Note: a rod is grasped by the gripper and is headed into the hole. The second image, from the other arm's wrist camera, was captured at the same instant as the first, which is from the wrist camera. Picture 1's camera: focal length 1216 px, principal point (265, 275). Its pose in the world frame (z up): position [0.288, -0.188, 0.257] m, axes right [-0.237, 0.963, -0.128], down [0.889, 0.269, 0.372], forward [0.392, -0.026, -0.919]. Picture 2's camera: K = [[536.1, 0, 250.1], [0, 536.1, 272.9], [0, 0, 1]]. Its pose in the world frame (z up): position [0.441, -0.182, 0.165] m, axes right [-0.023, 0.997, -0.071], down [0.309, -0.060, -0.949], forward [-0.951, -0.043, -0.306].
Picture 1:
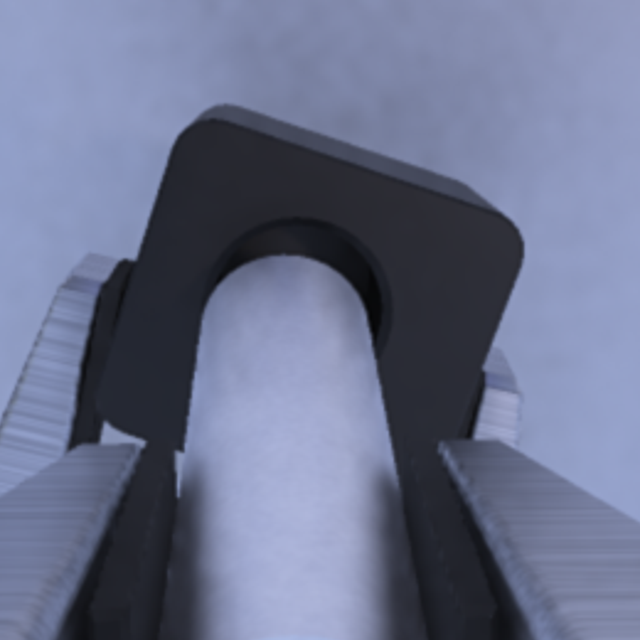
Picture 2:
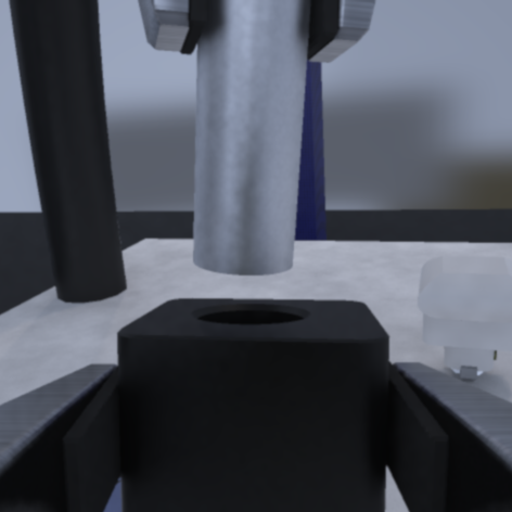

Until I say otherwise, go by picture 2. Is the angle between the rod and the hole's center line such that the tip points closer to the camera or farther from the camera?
Farther
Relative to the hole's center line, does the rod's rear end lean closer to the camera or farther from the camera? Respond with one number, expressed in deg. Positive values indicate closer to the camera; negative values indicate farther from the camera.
+9
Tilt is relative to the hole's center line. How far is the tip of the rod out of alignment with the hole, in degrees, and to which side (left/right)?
3 degrees, left
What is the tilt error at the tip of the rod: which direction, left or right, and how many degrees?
Left, 3°
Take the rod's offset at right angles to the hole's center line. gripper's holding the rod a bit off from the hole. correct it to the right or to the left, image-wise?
to the right
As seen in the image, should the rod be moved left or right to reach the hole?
Right
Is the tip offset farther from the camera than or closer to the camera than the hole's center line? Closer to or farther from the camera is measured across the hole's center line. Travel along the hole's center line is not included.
Closer
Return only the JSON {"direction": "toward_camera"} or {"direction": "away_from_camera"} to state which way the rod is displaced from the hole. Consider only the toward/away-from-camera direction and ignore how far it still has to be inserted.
{"direction": "toward_camera"}
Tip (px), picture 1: (284, 333)
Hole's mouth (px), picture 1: (297, 312)
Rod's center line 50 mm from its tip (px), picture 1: (291, 611)
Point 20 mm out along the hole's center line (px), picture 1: (299, 355)
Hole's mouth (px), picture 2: (250, 313)
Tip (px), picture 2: (243, 262)
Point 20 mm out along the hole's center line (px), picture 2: (250, 206)
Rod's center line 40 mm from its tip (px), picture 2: (253, 28)
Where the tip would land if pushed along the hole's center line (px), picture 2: (243, 313)
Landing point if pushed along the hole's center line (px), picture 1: (284, 314)
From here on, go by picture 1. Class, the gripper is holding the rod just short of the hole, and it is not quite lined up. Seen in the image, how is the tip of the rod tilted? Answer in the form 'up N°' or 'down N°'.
up 10°
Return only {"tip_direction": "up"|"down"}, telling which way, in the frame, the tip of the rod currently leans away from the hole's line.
{"tip_direction": "up"}
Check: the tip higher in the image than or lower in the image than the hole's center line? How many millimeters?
0 mm
